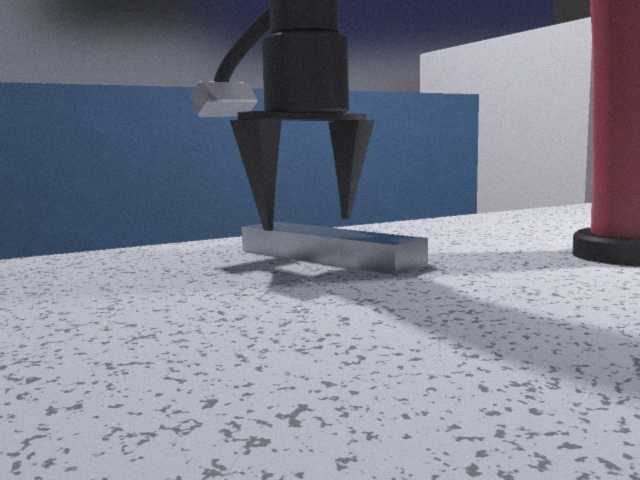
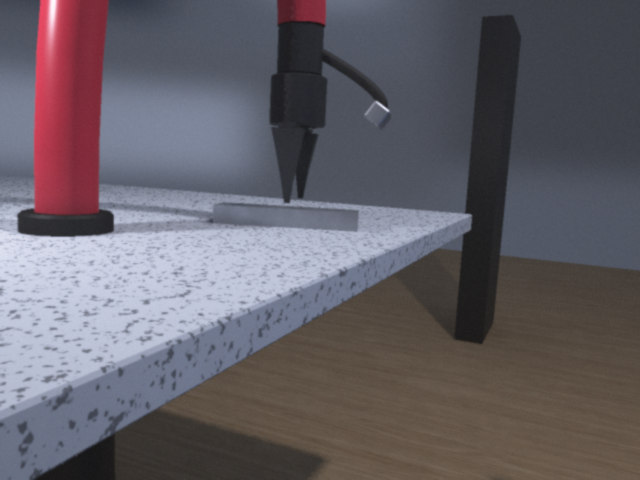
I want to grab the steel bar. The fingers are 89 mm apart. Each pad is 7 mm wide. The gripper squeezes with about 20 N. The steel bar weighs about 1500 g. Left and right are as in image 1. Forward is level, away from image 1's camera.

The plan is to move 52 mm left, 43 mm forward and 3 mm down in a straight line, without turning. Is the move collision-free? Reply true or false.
true
